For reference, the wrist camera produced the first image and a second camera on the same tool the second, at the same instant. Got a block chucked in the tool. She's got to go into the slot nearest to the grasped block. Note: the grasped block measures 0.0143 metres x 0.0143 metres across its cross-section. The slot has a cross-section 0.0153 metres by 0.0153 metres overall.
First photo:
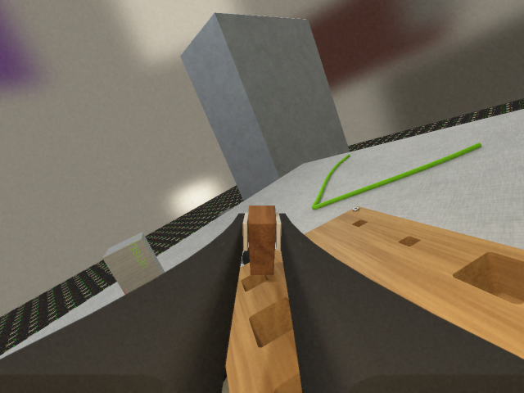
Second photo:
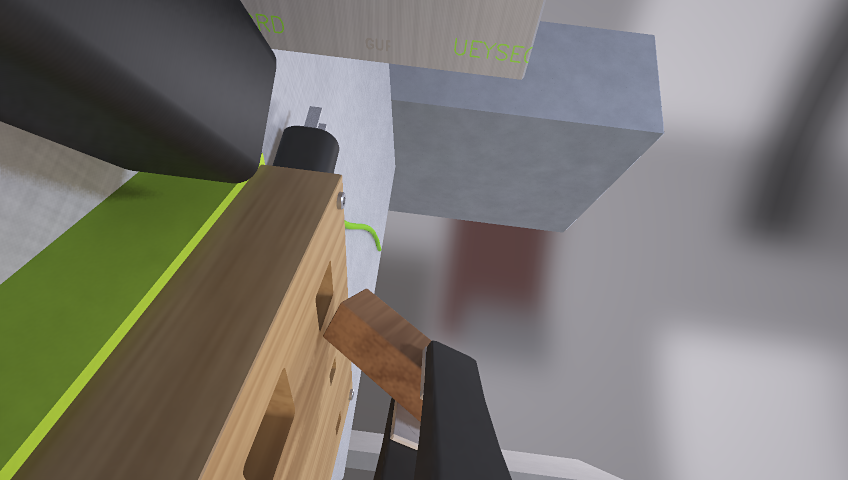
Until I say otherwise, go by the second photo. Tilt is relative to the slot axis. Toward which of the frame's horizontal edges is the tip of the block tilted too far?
Toward the top edge
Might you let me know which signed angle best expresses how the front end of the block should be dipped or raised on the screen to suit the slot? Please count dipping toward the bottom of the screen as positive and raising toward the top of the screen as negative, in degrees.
+31°
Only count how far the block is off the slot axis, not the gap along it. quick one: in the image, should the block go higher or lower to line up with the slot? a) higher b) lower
a
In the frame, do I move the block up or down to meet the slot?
up
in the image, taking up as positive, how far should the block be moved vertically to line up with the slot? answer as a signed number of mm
+3.8 mm
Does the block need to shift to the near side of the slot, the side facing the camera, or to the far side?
near
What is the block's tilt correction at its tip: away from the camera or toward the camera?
The tip needs 9° toward the camera.
